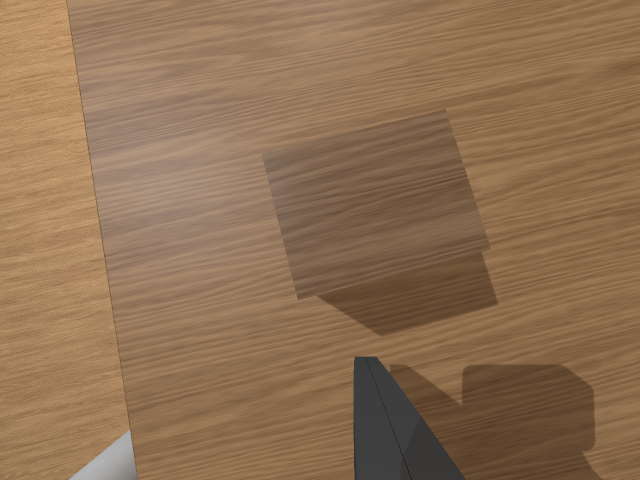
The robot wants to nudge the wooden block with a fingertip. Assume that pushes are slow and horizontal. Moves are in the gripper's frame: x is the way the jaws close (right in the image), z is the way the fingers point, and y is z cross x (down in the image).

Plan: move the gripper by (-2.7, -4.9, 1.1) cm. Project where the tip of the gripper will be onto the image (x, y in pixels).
(305, 250)

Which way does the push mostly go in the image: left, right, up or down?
up

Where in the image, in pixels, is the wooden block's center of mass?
(359, 220)

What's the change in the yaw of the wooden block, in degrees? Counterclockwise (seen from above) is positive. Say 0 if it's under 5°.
-23
